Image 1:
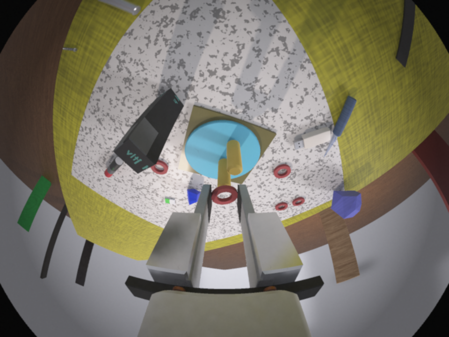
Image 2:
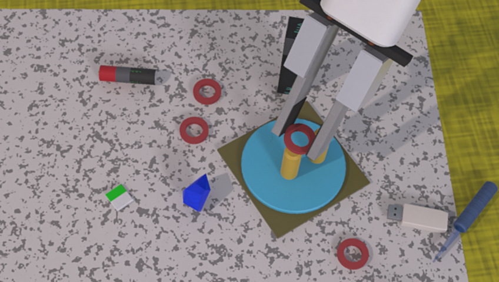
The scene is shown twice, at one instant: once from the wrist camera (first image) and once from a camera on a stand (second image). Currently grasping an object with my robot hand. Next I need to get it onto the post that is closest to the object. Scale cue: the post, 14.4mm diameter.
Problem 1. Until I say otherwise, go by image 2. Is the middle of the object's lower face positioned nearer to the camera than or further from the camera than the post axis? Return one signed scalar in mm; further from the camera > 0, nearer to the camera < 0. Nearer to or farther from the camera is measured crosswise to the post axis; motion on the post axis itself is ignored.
5
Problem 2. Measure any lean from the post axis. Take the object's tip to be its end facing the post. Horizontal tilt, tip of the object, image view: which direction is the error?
Left
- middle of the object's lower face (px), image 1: (224, 193)
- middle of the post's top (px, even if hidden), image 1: (224, 189)
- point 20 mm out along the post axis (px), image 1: (224, 205)
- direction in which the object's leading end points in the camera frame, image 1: [-0.13, -0.68, 0.72]
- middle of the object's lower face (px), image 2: (299, 140)
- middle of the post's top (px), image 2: (293, 150)
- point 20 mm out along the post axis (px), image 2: (296, 139)
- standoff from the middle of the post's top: 10 mm
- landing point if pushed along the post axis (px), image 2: (297, 145)
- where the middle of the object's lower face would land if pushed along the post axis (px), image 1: (224, 185)
